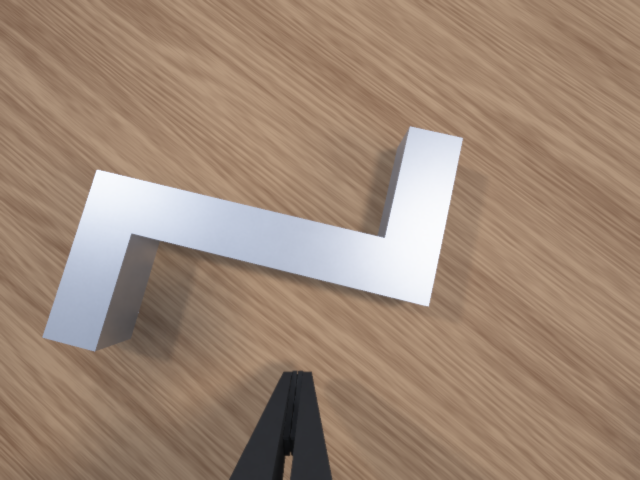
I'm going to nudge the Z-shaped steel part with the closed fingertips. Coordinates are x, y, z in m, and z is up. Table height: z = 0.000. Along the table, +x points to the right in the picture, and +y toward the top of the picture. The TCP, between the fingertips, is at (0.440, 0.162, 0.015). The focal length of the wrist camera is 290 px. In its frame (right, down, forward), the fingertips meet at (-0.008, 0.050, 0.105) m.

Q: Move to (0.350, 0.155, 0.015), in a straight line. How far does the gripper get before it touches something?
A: All the way

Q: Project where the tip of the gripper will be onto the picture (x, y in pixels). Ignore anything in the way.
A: (52, 395)
